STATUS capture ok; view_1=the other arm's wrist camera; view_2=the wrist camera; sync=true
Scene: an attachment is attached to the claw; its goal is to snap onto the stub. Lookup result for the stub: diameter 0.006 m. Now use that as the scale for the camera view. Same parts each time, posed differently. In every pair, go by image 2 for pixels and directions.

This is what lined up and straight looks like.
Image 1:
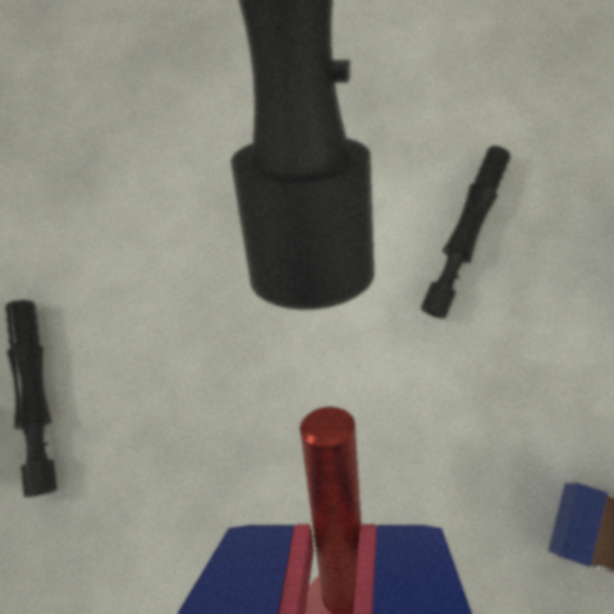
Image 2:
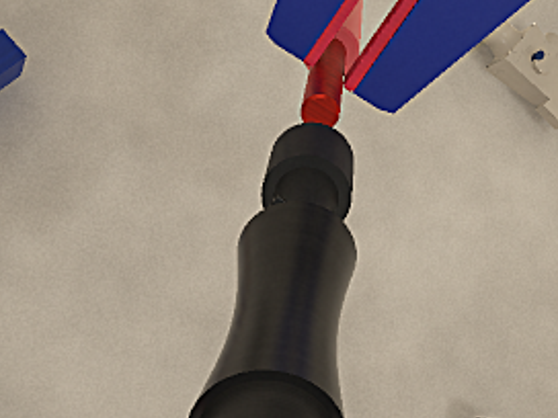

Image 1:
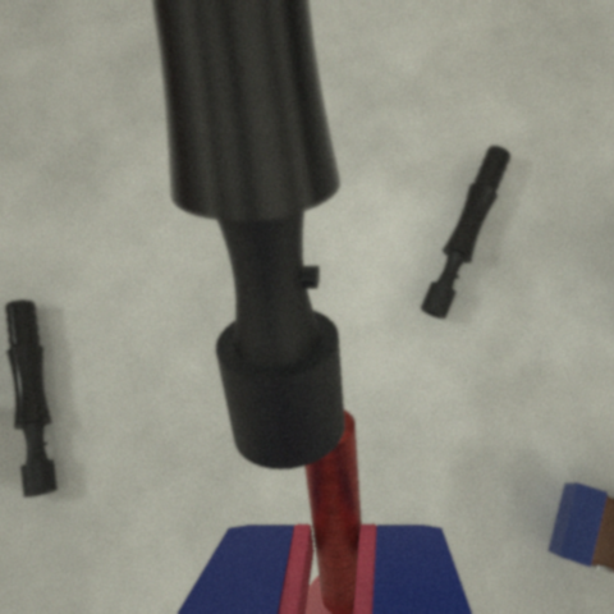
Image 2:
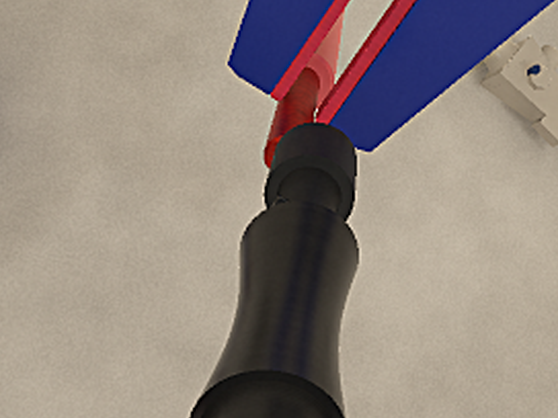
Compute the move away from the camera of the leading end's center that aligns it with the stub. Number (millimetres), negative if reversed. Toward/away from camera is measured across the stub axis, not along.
1.0
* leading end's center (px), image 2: (315, 160)
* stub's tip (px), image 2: (284, 157)
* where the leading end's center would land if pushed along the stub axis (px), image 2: (316, 156)

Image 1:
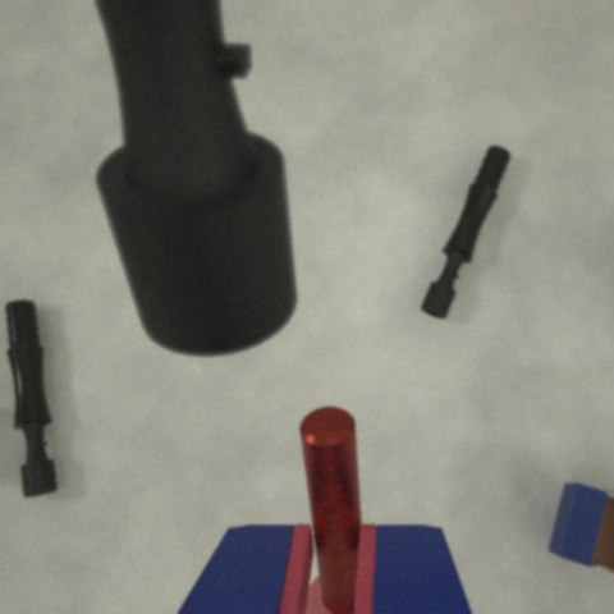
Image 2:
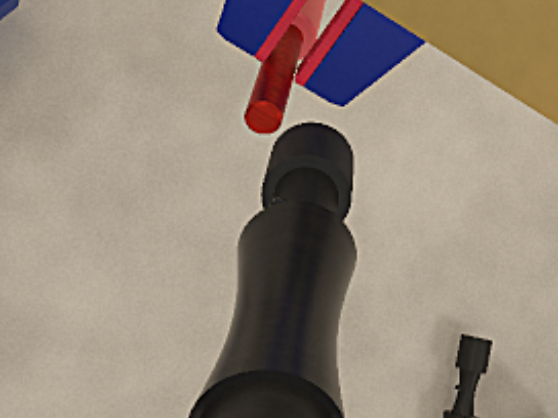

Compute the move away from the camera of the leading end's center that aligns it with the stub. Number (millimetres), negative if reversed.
8.1
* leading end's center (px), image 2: (312, 160)
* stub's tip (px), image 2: (262, 119)
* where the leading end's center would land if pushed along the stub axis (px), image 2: (326, 88)

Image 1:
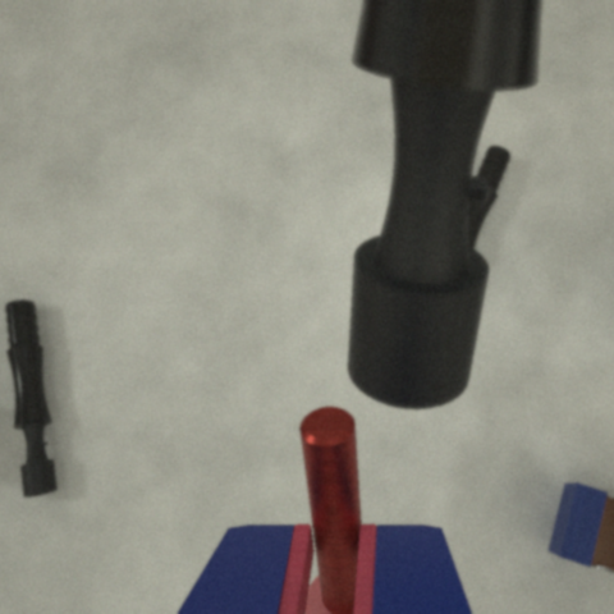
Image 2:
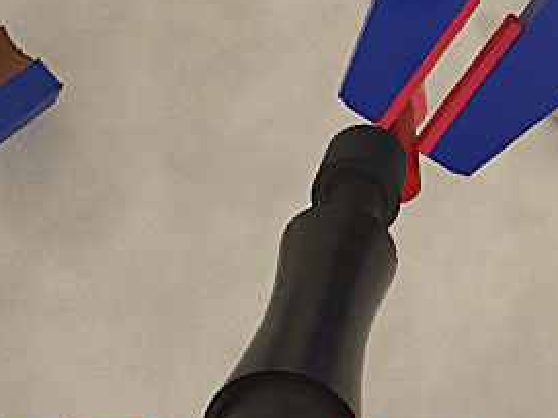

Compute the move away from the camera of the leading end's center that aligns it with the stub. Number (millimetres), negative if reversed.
8.5
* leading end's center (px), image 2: (366, 162)
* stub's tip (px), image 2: (400, 186)
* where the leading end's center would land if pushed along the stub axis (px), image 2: (367, 133)

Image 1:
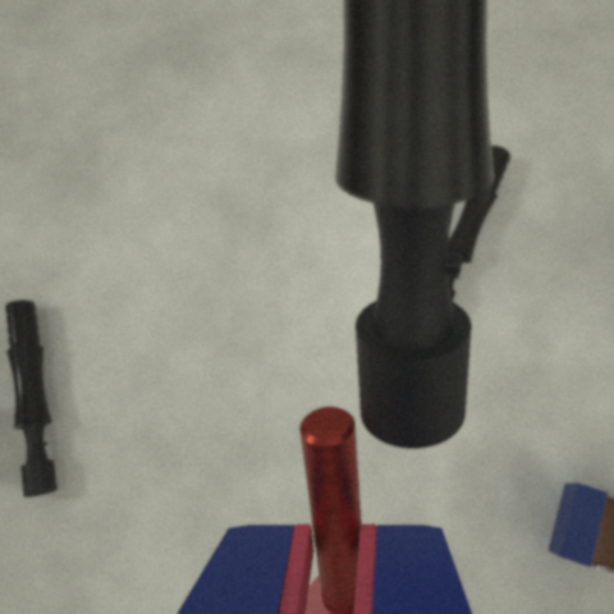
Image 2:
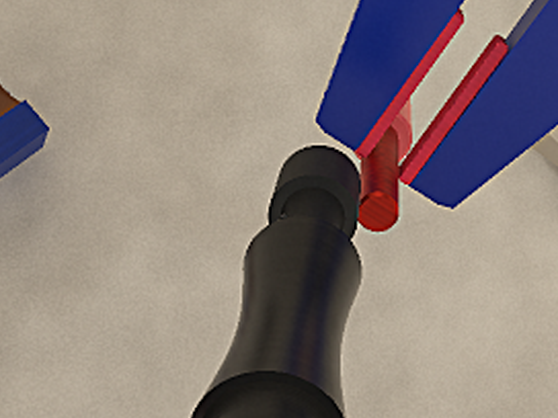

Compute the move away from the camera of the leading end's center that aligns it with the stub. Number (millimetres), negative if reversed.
3.9
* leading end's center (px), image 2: (319, 183)
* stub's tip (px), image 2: (377, 213)
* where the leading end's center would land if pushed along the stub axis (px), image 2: (320, 180)
